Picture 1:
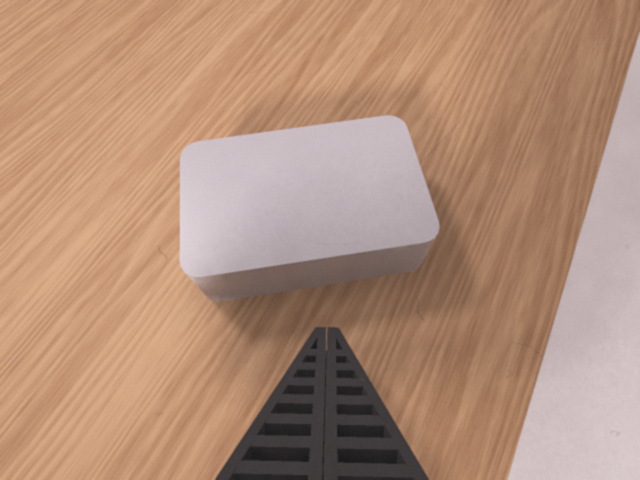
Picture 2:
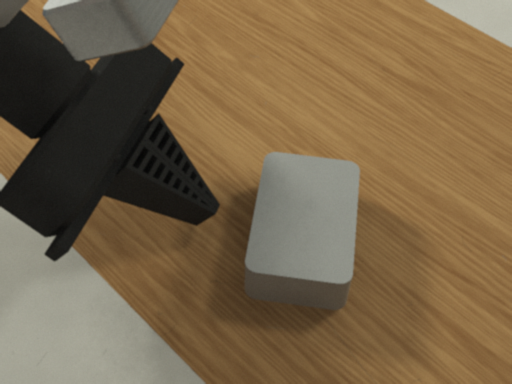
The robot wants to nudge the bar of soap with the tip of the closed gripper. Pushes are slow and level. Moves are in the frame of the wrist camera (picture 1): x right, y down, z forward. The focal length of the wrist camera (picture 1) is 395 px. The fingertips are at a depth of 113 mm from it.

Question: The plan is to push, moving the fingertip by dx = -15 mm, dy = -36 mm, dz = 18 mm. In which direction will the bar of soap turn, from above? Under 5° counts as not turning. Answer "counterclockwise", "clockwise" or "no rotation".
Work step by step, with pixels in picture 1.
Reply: The push goes from (327, 351) to (282, 228).
In picture 1, it goes mostly up.
The center of mass is at (304, 206).
The push's line passes left of the center of mass.
Pushing up, left of the center of mass, turns it clockwise.
Answer: clockwise
